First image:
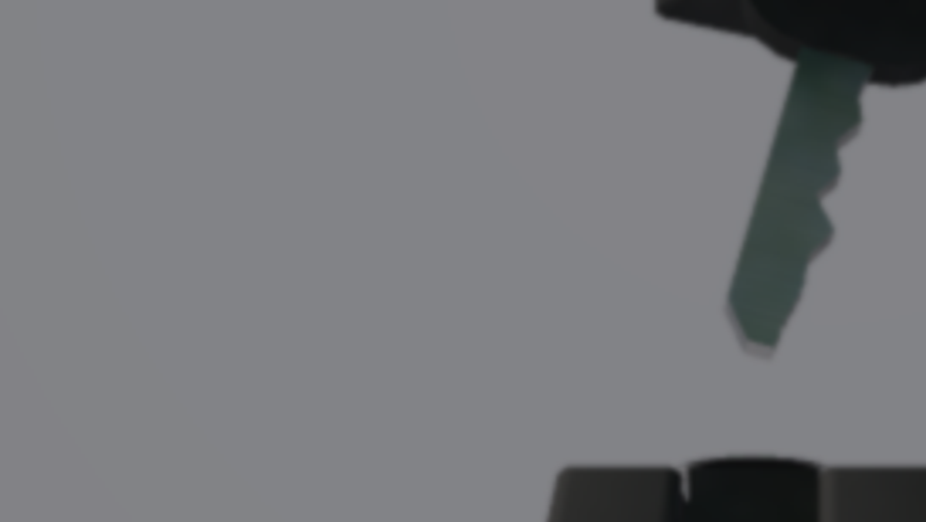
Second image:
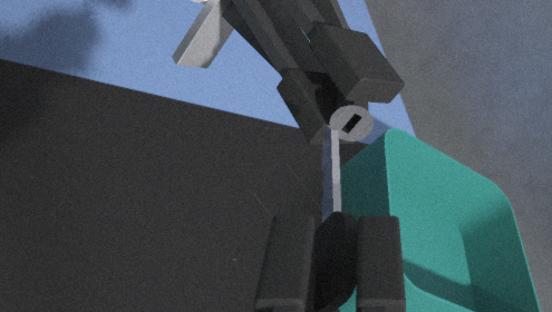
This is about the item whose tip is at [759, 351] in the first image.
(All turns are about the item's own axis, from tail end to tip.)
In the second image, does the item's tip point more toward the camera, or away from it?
Away
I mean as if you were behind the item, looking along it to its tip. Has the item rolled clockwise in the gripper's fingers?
Yes
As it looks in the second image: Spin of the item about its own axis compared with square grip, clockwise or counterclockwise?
Clockwise
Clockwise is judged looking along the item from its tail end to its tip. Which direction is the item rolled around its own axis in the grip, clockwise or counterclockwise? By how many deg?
Clockwise, 28°
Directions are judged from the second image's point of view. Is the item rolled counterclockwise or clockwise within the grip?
Clockwise
